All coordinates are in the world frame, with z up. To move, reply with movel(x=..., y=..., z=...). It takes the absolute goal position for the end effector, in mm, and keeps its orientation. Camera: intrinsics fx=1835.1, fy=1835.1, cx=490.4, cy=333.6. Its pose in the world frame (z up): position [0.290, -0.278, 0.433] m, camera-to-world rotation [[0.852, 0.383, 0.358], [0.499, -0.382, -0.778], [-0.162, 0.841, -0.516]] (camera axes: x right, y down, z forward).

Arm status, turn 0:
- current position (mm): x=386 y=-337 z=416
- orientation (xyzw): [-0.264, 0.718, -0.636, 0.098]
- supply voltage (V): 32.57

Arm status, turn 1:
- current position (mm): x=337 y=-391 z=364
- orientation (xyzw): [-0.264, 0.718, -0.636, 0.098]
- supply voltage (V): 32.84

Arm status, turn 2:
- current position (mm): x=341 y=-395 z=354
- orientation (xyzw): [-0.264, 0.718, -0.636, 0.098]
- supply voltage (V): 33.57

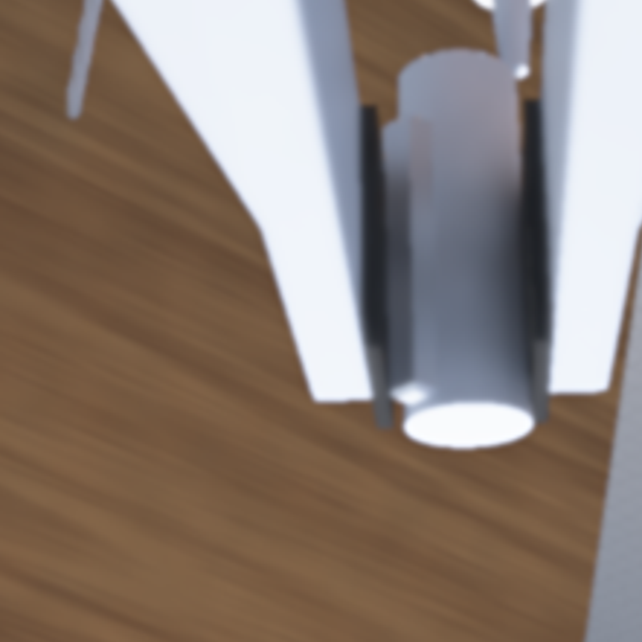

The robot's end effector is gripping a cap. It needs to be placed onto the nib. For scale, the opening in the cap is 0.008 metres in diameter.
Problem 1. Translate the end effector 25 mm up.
movel(x=341, y=-395, z=379)
